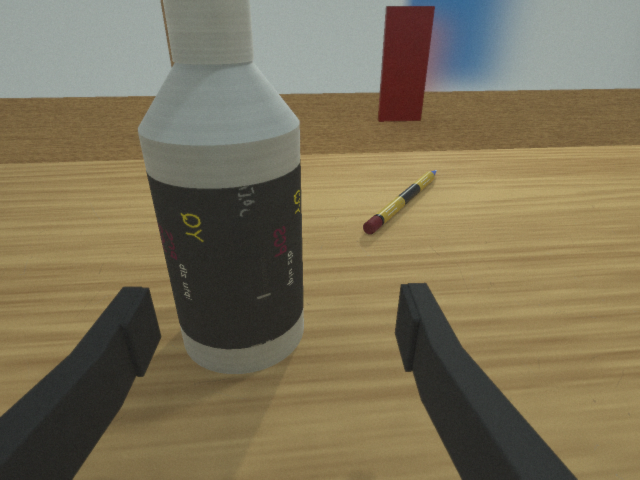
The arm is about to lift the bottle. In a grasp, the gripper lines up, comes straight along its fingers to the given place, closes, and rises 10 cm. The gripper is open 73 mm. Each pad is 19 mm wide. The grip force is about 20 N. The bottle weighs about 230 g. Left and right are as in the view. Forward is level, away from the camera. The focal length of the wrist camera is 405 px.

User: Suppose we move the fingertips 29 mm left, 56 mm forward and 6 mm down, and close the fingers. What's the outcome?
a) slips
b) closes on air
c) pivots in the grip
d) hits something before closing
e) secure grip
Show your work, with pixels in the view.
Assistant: Open fingertips: (137, 238) and (307, 236)
Their height above the table: 55 mm
Way in: clear.
The fingers overlap it by 26 mm from their tips.
Width at the pads: 58 mm
Once gripped, the pads press on it about 10° from head-on.
Weight: about 230 g
Center of mass: (232, 221)
The pads can hold that.
Answer: e
